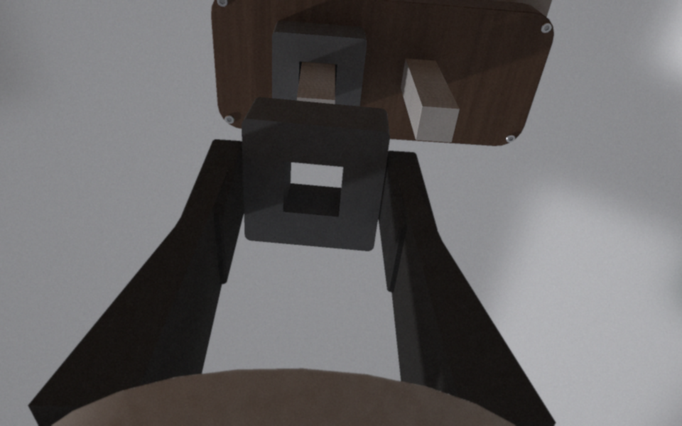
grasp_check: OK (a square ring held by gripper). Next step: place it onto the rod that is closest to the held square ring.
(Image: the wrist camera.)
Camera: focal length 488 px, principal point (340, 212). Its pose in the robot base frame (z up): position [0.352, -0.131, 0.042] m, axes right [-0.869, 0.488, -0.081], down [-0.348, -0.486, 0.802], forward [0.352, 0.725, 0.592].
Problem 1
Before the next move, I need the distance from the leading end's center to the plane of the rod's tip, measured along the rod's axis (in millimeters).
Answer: 36.4 mm

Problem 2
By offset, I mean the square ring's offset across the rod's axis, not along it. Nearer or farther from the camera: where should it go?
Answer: farther

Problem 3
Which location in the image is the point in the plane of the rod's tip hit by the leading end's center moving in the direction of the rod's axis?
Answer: (319, 111)

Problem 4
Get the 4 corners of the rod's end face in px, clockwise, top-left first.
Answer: (296, 97), (335, 100), (332, 134), (295, 131)

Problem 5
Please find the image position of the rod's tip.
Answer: (315, 116)

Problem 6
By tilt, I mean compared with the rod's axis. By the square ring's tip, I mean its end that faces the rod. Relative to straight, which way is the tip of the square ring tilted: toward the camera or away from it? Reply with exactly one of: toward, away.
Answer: away

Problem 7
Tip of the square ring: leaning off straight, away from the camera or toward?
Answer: Away

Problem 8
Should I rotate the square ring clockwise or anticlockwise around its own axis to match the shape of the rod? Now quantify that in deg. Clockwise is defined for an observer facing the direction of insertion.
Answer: 0°

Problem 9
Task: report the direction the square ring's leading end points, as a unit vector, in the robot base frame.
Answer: [0.45, 0.89, 0.07]

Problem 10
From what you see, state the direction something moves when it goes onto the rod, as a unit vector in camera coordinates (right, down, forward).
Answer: [-0.01, -0.59, 0.80]

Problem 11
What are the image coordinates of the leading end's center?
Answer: (317, 162)

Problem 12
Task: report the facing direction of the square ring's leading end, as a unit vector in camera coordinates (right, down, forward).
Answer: [0.04, -0.53, 0.84]

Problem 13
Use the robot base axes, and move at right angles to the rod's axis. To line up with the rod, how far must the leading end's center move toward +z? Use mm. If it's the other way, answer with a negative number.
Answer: +2.2

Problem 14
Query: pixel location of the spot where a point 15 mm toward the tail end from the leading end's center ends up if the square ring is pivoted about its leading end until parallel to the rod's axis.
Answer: (316, 190)

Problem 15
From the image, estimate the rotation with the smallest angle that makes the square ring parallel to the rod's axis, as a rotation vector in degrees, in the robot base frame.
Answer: [-3, 2, -3]

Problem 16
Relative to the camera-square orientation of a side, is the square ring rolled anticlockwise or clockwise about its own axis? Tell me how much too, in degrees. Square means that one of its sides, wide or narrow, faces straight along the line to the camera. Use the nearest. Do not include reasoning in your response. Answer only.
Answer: anticlockwise, 6°

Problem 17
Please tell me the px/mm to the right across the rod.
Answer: 2.8
